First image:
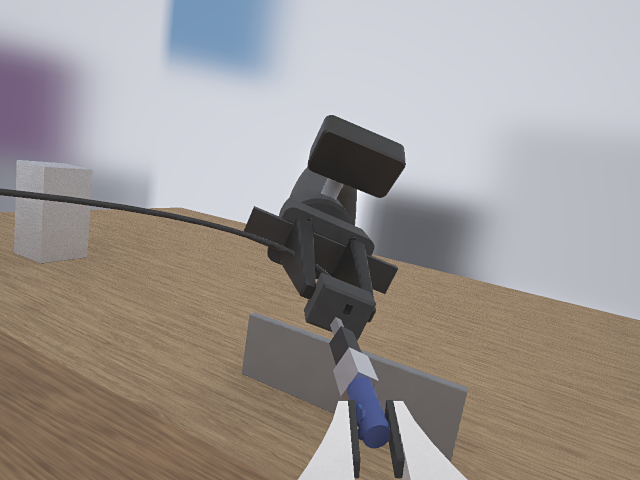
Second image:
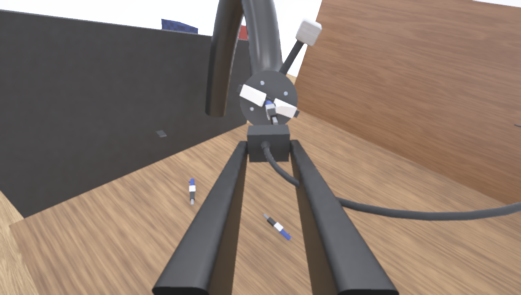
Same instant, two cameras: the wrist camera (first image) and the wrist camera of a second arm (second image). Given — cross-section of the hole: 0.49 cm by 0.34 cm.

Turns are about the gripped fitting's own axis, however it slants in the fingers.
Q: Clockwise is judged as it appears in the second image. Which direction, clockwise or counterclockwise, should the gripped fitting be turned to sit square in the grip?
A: clockwise
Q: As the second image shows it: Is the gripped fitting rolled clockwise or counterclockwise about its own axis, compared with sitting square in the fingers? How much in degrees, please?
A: counterclockwise, 32°
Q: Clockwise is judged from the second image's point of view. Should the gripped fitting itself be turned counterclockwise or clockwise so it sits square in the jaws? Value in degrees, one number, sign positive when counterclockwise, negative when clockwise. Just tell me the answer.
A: -32
